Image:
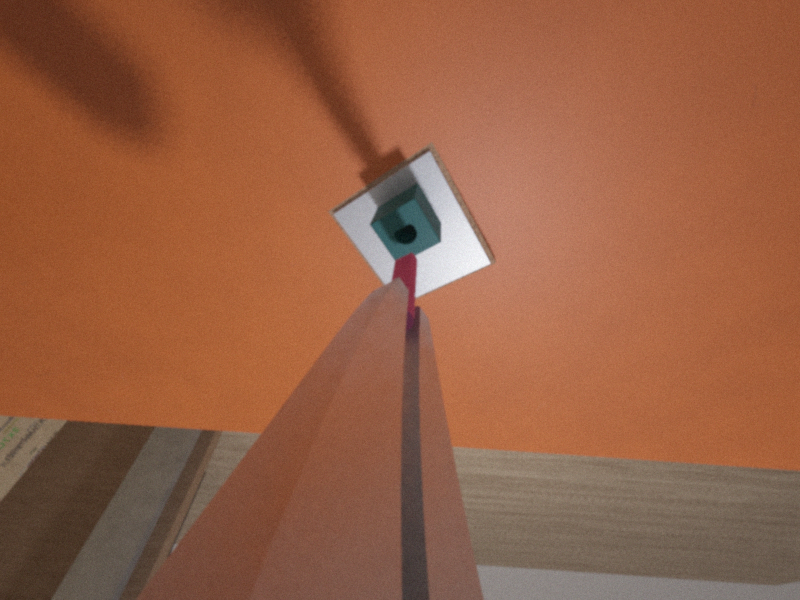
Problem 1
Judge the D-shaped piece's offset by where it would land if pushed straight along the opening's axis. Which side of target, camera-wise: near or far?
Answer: Far.
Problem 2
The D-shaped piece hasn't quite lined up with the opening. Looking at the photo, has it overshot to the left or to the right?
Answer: It has overshot to the right.
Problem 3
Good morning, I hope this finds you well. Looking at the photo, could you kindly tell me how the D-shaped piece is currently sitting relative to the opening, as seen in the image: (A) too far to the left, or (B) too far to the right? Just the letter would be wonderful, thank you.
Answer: B
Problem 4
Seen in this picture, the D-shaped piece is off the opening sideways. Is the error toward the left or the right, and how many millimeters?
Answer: Toward the right, 2.7 mm
